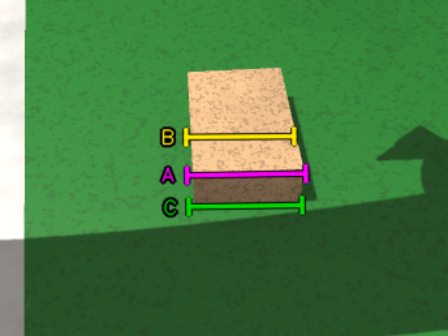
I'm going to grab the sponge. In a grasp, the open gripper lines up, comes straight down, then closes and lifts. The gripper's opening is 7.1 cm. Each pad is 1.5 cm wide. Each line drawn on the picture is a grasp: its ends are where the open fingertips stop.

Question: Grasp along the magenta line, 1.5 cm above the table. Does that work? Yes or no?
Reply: Yes
